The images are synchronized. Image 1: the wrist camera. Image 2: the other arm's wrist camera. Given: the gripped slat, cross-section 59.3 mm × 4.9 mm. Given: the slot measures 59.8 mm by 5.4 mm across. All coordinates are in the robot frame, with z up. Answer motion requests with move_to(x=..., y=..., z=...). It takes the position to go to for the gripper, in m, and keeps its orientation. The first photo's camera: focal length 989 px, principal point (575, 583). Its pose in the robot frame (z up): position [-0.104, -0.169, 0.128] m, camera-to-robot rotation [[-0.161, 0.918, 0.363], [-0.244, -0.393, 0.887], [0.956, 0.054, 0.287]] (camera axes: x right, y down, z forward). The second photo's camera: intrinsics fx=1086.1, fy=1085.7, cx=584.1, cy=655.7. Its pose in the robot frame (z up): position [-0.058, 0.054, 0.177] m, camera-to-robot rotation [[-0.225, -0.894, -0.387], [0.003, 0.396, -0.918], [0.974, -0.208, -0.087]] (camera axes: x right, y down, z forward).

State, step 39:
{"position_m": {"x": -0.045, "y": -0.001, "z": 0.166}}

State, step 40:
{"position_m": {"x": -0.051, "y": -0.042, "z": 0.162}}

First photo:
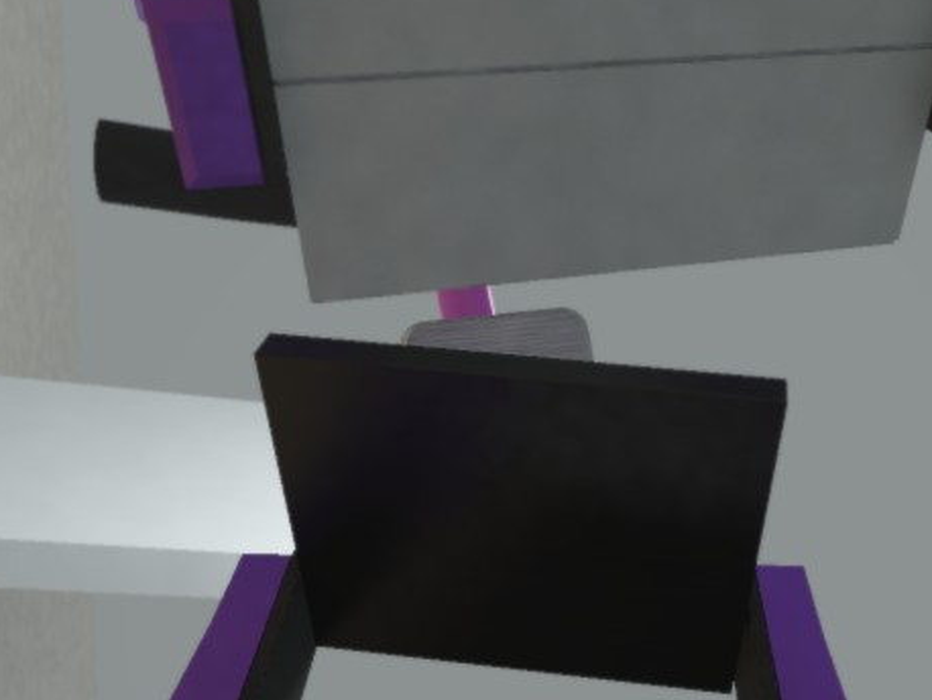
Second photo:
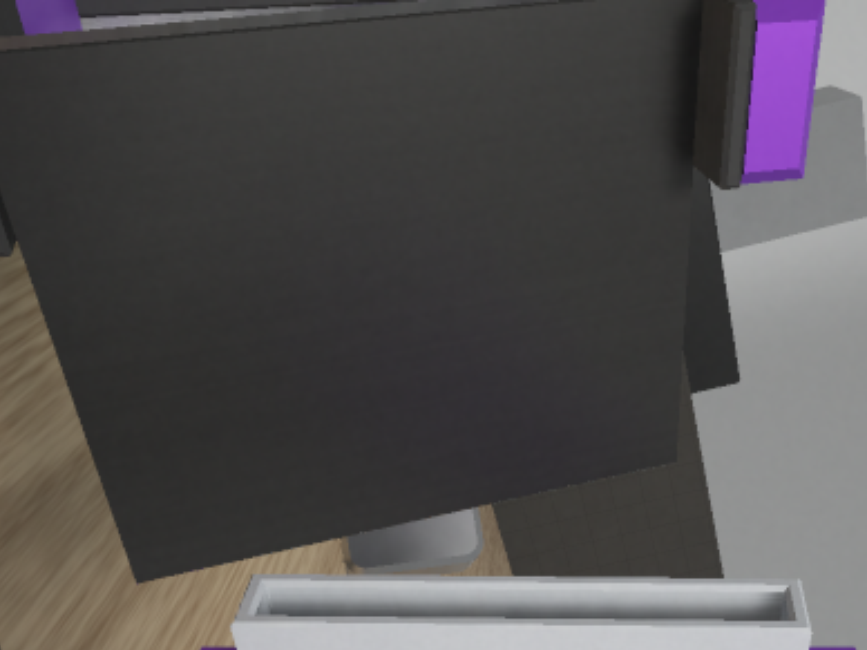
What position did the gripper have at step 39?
{"x": -0.045, "y": -0.001, "z": 0.166}
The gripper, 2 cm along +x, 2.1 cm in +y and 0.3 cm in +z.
move_to(x=-0.031, y=-0.021, z=0.165)
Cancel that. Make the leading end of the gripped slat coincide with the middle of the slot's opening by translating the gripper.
move_to(x=-0.064, y=-0.043, z=0.170)
